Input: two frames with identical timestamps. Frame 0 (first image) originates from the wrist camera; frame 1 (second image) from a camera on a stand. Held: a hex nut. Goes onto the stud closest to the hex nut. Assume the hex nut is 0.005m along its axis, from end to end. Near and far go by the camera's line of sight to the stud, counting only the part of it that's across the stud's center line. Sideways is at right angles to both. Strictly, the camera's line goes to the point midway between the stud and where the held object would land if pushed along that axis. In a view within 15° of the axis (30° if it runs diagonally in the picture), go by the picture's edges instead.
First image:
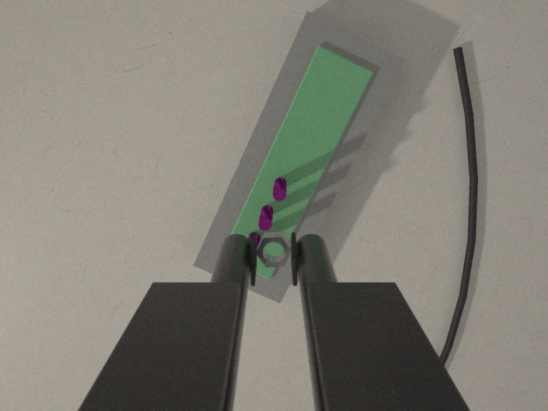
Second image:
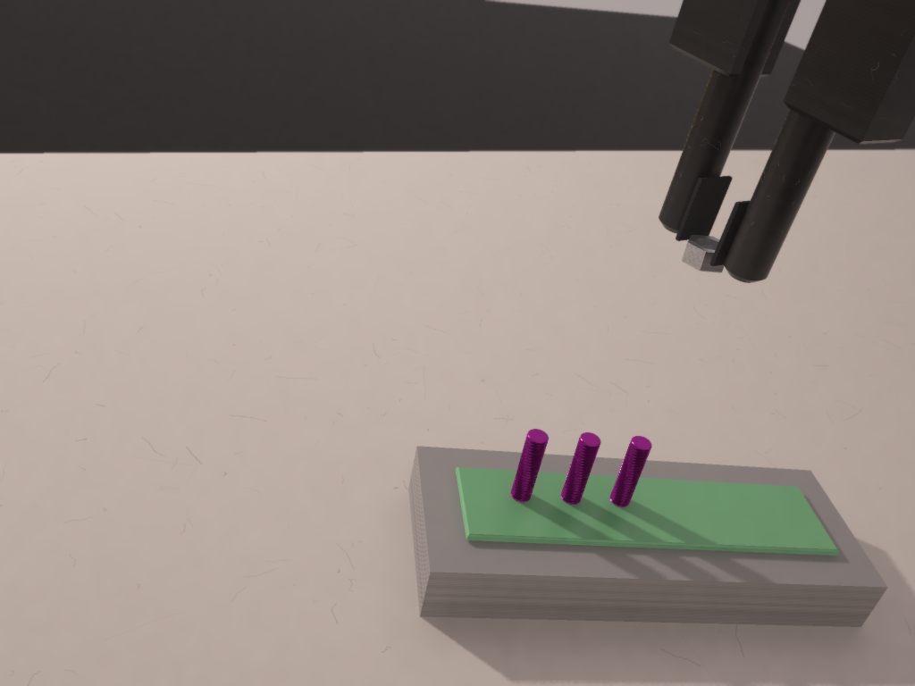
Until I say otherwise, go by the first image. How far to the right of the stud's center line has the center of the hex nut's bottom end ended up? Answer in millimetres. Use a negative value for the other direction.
-0.2
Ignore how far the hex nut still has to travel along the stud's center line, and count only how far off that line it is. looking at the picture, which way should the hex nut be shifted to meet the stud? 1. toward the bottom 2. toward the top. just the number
2
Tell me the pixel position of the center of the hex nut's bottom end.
(274, 246)
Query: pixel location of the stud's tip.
(279, 194)
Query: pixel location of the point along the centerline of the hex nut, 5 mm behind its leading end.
(273, 252)
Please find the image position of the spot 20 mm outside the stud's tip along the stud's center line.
(278, 207)
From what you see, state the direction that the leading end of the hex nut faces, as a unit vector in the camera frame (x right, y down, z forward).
[0.08, -0.27, 0.96]
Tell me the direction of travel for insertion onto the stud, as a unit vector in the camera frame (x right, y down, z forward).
[0.03, -0.27, 0.96]
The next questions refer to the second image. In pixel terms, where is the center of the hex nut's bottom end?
(703, 263)
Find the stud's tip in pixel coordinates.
(641, 442)
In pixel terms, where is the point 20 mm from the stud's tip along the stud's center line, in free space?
(664, 384)
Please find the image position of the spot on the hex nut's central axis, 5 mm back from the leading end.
(709, 244)
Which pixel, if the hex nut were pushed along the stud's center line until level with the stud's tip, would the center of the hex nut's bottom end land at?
(635, 443)
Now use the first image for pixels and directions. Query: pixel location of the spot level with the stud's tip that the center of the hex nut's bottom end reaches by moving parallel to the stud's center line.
(278, 200)
